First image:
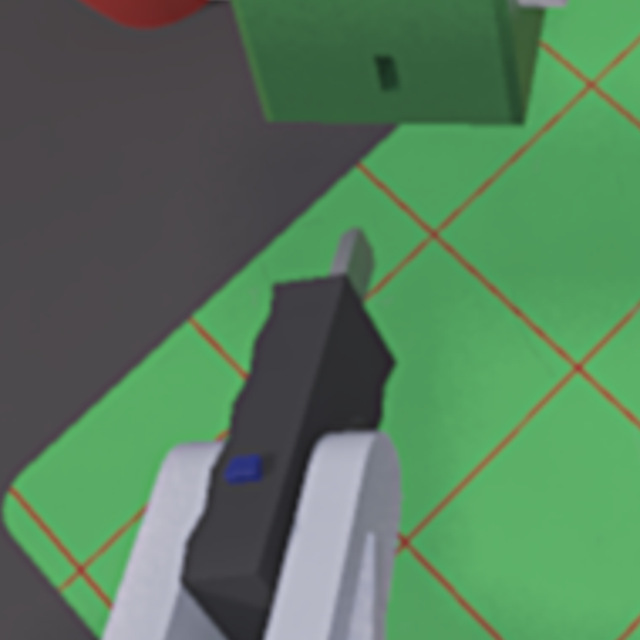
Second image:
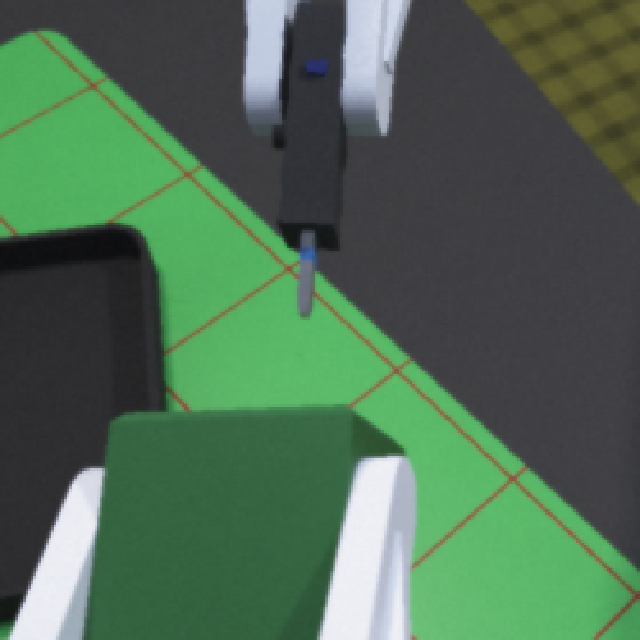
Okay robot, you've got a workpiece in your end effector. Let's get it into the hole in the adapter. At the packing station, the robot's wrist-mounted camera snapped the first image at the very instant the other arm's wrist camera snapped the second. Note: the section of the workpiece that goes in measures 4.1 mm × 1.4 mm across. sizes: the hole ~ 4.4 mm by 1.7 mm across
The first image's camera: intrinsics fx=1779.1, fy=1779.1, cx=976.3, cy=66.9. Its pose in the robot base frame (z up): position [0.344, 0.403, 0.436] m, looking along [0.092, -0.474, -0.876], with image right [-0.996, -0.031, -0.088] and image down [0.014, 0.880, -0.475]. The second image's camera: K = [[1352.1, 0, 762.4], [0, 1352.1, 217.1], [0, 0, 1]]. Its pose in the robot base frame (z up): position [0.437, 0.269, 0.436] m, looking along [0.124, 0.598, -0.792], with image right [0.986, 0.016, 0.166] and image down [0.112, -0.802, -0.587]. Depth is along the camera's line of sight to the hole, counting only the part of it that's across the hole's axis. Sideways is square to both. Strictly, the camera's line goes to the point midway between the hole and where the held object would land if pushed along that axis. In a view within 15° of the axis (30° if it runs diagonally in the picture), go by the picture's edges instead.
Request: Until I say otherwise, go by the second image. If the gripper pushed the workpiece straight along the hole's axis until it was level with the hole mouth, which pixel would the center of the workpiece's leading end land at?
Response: (293, 441)
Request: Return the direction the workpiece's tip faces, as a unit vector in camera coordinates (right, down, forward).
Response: [0.03, 0.96, -0.29]
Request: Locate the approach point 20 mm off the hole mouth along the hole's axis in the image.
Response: (288, 245)
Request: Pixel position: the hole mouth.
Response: (272, 432)
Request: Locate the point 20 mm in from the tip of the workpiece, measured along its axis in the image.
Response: (316, 142)
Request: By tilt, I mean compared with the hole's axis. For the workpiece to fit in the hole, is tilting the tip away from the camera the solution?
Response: No
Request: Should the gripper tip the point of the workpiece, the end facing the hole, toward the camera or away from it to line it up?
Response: Toward the camera
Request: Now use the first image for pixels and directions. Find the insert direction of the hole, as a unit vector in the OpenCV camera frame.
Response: [-0.05, -0.71, 0.70]
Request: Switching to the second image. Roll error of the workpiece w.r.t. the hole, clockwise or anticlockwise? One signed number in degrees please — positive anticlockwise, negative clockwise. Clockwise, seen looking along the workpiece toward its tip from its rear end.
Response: 13.0
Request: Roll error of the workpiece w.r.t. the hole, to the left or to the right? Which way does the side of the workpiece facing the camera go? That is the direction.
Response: right
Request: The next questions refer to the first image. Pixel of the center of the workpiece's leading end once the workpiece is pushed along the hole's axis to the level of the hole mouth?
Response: (392, 117)
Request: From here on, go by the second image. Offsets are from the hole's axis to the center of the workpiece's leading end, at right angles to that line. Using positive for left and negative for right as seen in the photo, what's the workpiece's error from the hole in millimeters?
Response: -2.1 mm
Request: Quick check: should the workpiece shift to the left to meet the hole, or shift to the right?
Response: It should shift to the left.
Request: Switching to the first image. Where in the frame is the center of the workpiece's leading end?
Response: (361, 238)
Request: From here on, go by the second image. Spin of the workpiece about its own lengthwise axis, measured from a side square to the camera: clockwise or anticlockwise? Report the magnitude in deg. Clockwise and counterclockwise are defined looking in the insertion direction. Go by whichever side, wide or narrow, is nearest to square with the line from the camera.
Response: Can't tell exactly from this view: somewhere between 11.0 degrees clockwise and 20.0 degrees anticlockwise. I'd look again from closer, or from another side.
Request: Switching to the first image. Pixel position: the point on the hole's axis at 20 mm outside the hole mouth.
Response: (339, 258)
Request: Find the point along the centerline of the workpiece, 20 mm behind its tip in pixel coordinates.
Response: (302, 439)
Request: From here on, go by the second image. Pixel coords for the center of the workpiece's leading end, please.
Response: (303, 316)
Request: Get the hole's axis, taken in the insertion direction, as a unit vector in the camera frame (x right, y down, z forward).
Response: [0.04, 0.94, -0.34]
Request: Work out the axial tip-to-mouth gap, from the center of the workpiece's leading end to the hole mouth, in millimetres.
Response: 13.7
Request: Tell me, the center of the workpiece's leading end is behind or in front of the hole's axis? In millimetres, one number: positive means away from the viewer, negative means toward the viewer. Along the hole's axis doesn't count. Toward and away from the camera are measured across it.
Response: 4.9
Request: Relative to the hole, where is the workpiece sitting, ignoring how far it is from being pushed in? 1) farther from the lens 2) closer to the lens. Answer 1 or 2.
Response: 1
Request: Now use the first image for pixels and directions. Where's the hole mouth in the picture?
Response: (387, 74)
